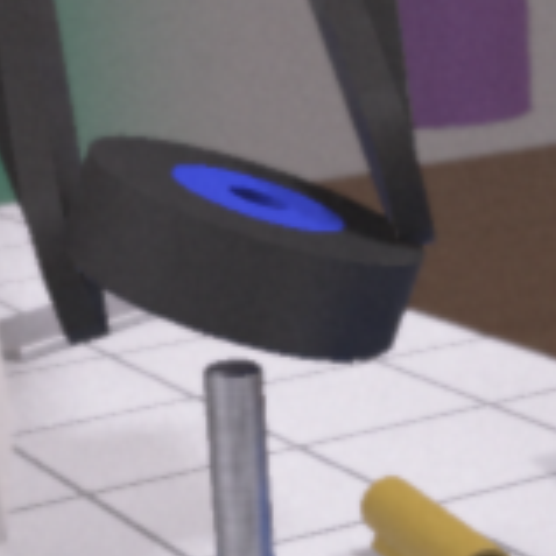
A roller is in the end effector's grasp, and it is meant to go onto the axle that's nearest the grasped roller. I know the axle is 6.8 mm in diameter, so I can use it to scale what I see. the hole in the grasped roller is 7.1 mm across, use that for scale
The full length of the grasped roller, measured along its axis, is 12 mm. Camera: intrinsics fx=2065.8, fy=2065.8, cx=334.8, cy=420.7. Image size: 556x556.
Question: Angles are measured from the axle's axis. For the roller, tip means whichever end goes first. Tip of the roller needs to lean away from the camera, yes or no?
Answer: No
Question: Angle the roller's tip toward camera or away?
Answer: toward
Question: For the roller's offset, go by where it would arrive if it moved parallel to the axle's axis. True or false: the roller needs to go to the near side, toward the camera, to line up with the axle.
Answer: True
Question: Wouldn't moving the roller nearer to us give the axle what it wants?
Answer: Yes
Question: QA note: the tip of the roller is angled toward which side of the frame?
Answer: Left
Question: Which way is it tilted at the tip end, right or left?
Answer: left
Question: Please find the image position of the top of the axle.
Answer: (232, 365)
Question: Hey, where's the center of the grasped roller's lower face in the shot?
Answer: (227, 295)
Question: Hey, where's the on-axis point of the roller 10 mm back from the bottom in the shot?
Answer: (254, 211)
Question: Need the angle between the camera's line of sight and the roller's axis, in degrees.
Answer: 75 deg
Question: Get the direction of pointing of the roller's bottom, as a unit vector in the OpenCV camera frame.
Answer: [-0.31, 0.91, 0.29]
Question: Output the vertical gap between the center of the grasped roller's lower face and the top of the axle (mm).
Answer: 7 mm
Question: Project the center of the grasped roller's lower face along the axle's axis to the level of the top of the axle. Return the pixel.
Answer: (231, 354)
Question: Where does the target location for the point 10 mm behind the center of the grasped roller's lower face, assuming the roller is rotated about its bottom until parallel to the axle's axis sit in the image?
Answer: (221, 207)
